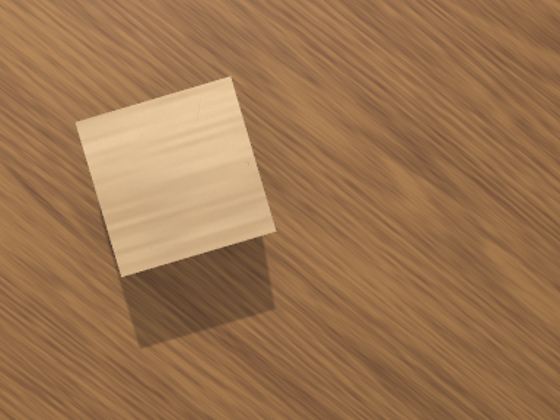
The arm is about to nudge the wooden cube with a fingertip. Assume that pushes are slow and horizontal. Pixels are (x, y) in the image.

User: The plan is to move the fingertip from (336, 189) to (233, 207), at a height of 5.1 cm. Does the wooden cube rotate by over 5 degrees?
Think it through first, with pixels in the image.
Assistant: In the image, it goes mostly left.
The center of mass is at (177, 173).
The push's line passes below the center of mass.
Pushing left, below the center of mass, turns it clockwise.
Answer: Yes
